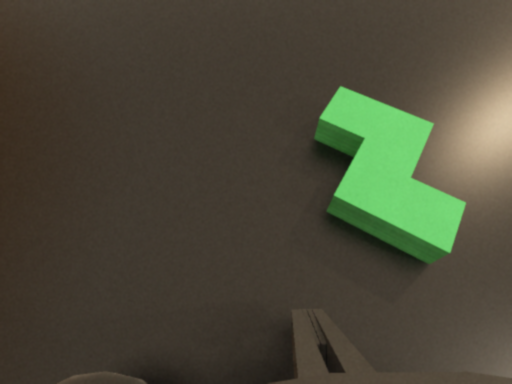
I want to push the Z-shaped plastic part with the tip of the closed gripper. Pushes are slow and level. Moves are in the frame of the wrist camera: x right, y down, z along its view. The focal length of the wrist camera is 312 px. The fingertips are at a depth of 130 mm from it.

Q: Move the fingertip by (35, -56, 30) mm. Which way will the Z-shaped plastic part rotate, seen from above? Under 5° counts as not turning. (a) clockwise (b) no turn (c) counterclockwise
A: b

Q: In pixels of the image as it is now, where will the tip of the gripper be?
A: (365, 188)
